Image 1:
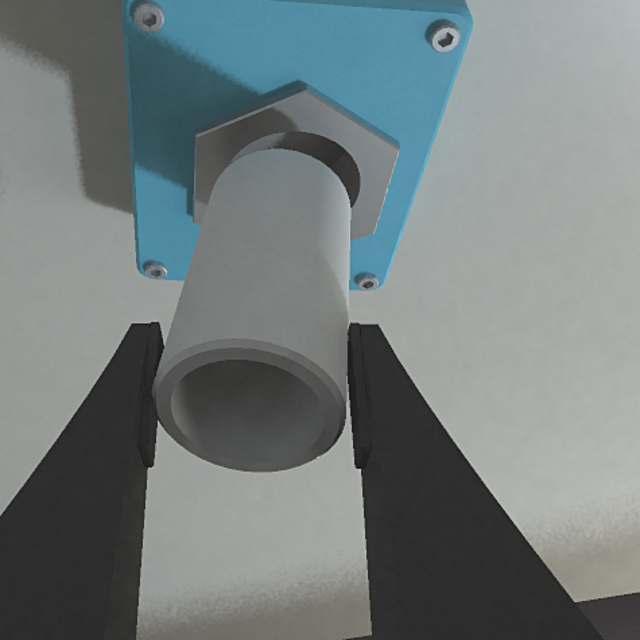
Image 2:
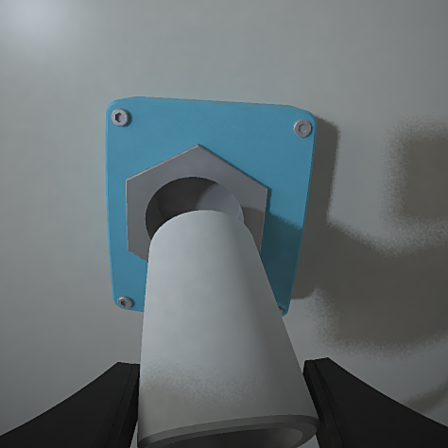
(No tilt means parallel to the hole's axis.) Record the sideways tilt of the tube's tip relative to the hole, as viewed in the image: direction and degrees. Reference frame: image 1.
Right, 6°
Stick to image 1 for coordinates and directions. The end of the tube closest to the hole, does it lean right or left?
It leans right.
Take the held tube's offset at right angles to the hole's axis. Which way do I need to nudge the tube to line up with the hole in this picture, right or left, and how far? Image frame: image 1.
Right, 2.9 mm
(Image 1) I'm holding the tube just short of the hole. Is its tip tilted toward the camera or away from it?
Away from the camera.
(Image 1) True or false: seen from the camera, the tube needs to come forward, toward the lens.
False
